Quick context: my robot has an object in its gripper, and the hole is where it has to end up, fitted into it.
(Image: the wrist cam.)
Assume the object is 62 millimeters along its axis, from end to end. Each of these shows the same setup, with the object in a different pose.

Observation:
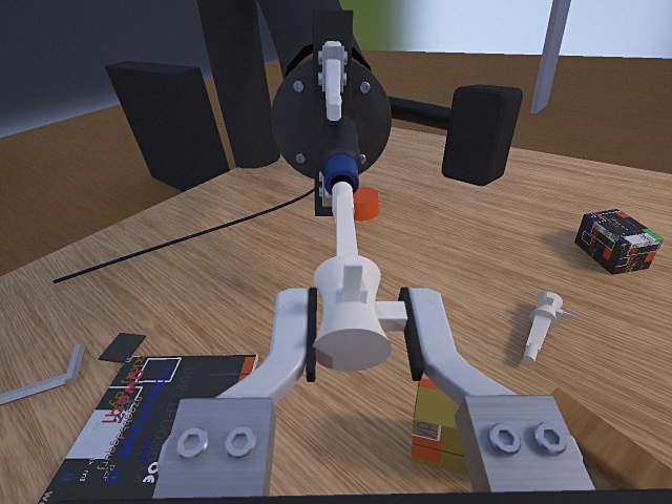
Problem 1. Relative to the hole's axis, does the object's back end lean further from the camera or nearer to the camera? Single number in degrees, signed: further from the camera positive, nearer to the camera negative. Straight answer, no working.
0
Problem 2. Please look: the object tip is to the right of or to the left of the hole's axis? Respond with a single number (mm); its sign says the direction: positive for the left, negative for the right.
0
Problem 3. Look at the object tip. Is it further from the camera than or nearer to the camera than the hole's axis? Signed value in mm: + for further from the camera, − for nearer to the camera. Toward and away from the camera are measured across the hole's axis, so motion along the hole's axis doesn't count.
0
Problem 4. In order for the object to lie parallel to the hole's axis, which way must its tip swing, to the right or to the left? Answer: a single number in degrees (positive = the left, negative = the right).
0
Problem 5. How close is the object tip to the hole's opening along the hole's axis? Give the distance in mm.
3 mm

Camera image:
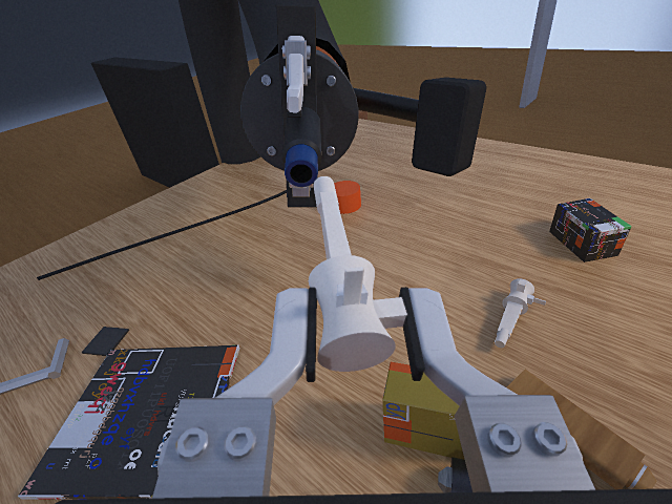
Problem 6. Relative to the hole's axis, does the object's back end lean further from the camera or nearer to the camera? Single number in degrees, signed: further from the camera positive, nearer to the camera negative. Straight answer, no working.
3
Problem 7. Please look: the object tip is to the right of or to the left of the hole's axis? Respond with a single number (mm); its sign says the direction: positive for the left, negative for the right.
-8
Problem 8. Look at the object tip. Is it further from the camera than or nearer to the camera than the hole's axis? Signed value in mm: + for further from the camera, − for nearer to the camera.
-4
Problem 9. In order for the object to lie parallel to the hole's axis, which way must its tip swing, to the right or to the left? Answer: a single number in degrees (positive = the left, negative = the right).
-6
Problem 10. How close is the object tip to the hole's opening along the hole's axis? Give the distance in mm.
12 mm

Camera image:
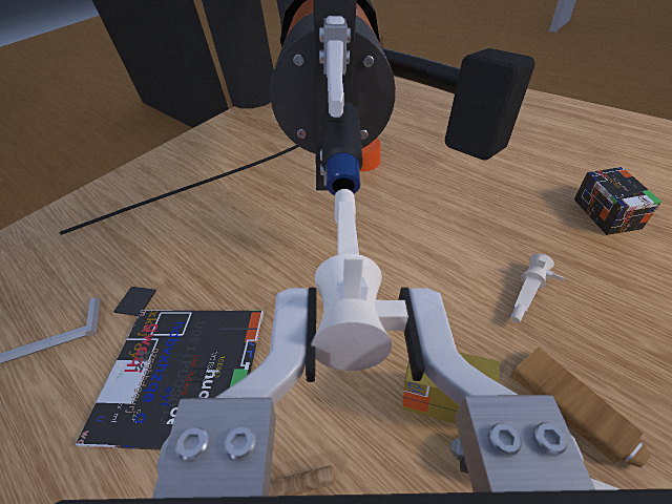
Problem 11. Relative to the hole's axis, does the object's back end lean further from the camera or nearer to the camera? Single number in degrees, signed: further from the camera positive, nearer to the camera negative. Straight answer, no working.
-15
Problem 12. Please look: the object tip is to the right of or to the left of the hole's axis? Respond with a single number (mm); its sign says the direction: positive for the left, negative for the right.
0
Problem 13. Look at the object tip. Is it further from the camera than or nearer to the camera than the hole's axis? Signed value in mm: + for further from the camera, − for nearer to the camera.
0
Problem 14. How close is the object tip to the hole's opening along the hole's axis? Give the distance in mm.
5 mm

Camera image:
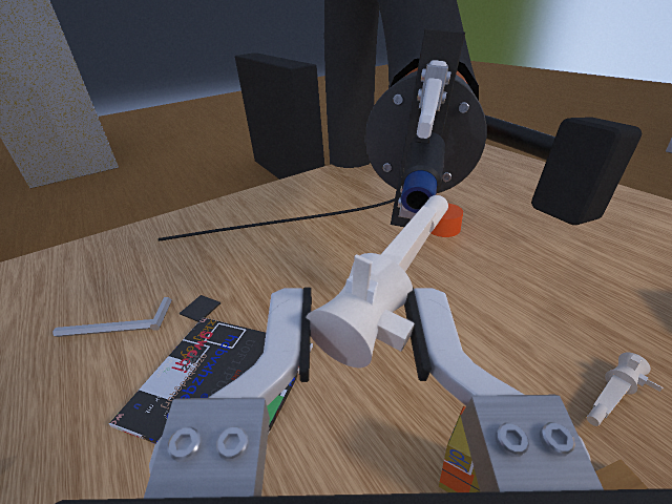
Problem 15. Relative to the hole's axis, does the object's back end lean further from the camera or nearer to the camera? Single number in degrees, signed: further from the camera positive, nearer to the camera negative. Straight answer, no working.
-1
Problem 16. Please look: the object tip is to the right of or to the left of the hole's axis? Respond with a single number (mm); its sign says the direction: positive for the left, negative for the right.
-7
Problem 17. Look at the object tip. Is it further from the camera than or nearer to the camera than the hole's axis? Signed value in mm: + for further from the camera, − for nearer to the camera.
-5
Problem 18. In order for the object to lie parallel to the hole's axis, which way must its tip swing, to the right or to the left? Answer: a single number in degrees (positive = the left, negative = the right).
17
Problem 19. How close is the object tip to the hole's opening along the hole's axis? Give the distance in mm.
8 mm

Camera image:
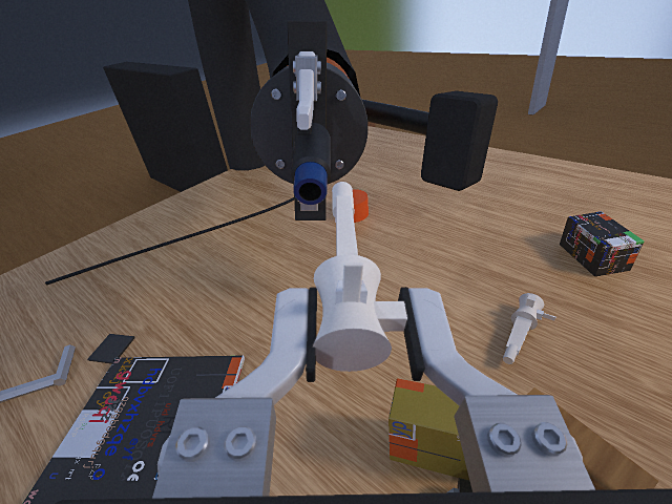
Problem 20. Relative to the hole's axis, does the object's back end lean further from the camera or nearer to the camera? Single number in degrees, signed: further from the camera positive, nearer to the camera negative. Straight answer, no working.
0
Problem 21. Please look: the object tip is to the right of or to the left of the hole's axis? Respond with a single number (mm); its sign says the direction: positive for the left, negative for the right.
-11
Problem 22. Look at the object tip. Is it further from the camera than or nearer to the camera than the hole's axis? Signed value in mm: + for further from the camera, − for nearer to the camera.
-5
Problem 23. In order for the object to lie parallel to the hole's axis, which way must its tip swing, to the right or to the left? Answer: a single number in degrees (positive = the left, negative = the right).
0
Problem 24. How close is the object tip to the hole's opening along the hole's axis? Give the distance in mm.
5 mm

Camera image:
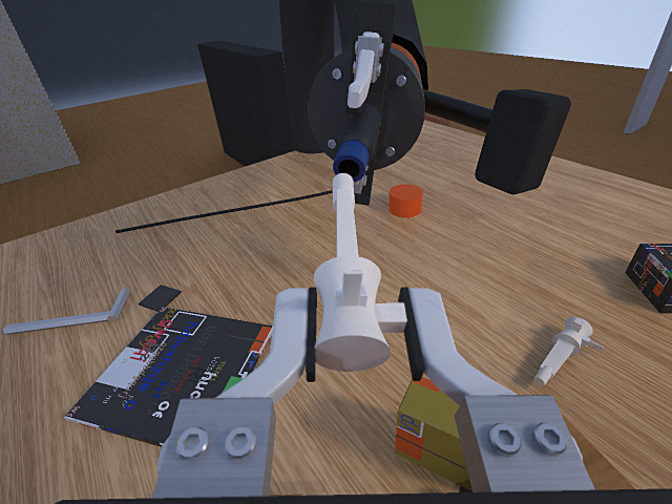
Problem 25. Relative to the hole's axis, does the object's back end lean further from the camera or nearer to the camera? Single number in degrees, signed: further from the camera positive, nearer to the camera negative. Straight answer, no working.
1
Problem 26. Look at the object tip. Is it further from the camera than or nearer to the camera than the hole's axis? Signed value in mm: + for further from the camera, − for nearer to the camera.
-3
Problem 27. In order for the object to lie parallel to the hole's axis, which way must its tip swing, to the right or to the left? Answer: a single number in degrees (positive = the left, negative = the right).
-13
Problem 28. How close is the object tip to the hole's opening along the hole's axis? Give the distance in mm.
13 mm

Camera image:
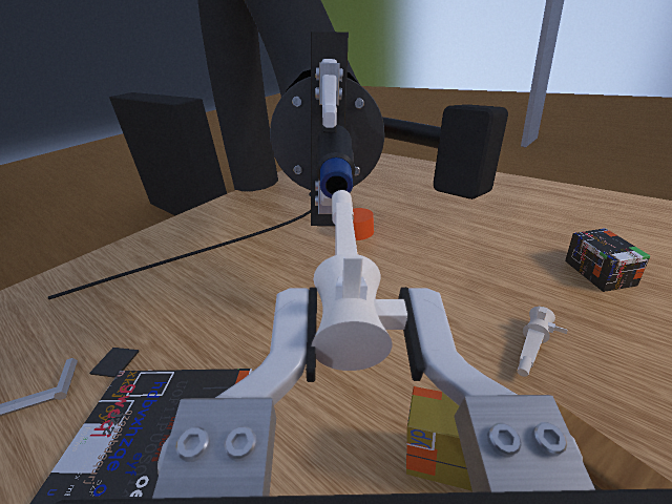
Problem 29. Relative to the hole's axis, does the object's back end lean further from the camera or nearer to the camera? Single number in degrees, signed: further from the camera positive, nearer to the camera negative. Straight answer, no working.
0
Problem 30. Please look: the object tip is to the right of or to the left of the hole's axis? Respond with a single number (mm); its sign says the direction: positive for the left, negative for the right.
-2
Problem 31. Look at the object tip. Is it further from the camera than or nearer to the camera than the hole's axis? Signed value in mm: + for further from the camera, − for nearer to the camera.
0
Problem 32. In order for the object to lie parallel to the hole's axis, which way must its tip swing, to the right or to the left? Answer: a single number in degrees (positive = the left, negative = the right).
0
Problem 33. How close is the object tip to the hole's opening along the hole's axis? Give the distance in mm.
9 mm

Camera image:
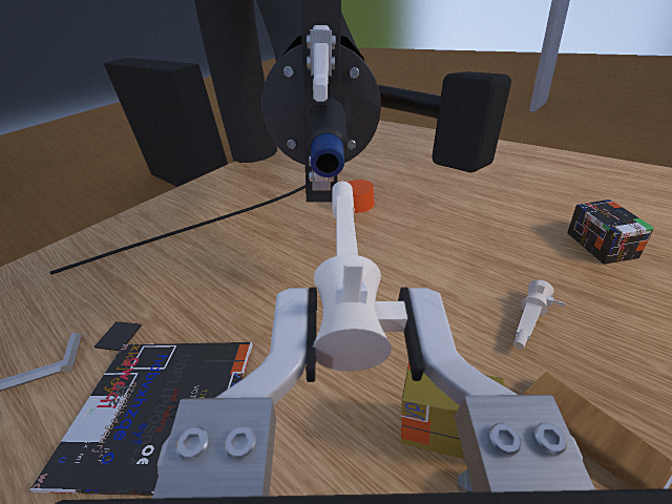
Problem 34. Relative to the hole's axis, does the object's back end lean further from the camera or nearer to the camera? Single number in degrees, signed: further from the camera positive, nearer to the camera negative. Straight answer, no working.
0
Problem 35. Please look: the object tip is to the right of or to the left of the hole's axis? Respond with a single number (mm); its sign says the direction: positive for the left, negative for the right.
-5
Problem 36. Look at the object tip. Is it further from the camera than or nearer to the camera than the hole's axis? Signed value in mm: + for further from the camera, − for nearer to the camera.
4
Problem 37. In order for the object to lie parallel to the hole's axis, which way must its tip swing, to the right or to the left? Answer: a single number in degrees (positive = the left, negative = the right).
0
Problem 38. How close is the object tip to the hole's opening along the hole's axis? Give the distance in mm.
10 mm
